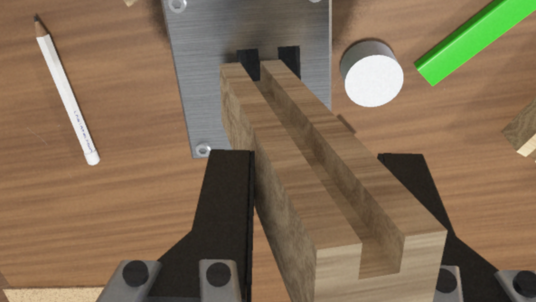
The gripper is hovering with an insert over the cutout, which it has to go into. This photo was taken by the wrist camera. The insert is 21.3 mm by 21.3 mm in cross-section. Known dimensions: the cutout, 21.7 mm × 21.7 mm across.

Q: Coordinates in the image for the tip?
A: [250, 91]
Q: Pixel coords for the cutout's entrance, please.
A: [269, 76]
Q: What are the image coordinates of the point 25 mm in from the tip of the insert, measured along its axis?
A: [267, 118]
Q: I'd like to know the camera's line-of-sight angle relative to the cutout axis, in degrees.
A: 26°
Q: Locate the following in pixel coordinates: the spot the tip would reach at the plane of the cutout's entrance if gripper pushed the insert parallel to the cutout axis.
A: [250, 85]
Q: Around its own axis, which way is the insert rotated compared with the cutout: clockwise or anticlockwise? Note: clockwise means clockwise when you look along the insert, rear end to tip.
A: clockwise
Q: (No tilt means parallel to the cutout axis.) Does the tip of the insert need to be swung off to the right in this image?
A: Yes.
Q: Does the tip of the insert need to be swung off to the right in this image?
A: Yes.
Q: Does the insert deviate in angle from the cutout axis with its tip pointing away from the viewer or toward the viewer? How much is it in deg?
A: away, 9°
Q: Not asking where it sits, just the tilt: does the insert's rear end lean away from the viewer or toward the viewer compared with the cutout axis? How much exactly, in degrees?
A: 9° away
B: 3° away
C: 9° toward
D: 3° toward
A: C
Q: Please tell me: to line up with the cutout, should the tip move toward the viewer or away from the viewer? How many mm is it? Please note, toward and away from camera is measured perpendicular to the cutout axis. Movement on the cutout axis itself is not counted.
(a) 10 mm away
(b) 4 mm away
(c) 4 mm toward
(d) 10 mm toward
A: c
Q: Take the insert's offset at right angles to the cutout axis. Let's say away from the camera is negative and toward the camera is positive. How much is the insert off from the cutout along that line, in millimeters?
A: -4 mm
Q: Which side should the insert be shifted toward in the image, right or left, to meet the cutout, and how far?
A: Right, 7 mm
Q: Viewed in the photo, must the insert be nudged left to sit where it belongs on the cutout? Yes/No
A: No
